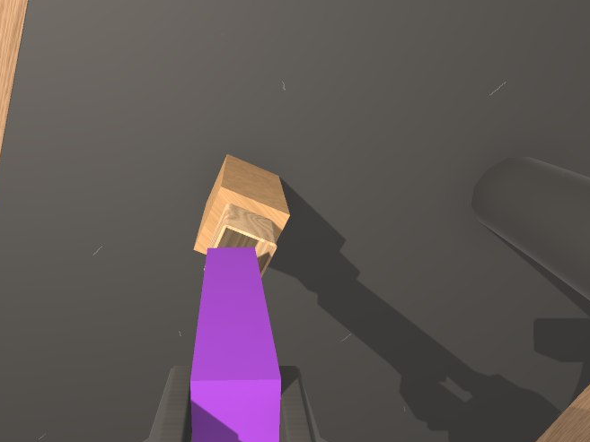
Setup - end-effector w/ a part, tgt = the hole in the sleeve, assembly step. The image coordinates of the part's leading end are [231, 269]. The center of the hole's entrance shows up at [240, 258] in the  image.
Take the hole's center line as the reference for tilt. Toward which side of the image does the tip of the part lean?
Left
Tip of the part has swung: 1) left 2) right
1
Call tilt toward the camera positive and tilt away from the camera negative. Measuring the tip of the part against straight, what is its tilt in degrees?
-5°
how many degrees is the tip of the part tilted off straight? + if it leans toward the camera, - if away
-5°
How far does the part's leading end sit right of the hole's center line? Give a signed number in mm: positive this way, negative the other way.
-5.4
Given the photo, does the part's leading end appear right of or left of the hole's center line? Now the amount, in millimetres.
left, 5.4 mm
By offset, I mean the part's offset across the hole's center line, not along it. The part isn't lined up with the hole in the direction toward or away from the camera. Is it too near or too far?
Too far
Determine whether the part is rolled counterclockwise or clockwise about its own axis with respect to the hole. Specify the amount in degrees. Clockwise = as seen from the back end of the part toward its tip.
counterclockwise, 23°
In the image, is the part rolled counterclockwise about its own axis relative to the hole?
yes
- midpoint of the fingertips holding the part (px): [235, 384]
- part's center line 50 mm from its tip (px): [232, 308]
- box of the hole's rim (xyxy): [206, 227, 274, 288]
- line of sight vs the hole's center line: 27°
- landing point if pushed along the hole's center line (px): [231, 262]
